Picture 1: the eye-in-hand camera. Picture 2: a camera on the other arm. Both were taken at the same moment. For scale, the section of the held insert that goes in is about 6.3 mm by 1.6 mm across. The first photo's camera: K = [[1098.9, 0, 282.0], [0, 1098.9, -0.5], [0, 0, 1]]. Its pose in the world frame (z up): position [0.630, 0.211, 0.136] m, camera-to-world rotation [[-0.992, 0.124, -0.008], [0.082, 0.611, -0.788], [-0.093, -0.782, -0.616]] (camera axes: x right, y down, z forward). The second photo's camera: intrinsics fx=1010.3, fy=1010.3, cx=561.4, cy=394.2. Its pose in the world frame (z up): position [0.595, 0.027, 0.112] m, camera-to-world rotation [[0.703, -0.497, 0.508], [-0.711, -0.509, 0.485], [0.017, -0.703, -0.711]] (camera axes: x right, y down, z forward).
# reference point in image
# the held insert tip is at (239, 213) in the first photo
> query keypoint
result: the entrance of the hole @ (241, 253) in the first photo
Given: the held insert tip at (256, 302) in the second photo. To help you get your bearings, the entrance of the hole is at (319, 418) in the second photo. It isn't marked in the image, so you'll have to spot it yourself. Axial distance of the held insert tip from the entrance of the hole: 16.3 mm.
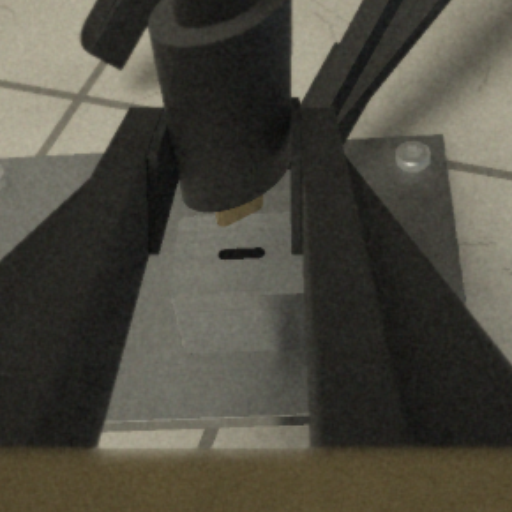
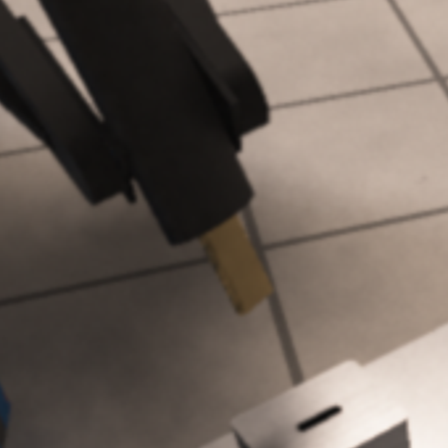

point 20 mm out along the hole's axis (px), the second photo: (293, 300)
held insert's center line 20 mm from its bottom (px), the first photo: (233, 145)
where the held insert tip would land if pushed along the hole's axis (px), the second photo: (280, 396)
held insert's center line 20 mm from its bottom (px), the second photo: (179, 149)
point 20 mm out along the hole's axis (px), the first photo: (223, 153)
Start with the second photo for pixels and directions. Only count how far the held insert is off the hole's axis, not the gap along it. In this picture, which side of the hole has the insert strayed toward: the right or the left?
It has strayed toward the left.
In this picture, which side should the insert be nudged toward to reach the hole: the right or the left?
It should be nudged toward the right.
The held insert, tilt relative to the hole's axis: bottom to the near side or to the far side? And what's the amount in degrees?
near side, 17°
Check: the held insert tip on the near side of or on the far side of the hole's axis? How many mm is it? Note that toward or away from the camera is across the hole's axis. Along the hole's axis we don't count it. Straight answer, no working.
far side, 5.7 mm
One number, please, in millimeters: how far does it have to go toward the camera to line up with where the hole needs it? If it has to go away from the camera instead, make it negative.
+5.7 mm
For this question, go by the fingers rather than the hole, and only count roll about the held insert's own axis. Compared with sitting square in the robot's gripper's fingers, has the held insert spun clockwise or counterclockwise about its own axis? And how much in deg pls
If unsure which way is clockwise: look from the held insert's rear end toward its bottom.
counterclockwise, 28°
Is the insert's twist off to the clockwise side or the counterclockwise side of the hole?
counterclockwise
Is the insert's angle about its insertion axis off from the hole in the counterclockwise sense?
Yes.
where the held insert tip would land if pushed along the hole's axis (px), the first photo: (254, 293)
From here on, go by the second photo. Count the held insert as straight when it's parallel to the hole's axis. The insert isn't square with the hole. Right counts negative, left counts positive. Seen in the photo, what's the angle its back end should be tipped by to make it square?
-12°
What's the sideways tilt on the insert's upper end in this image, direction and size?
Left, 12°
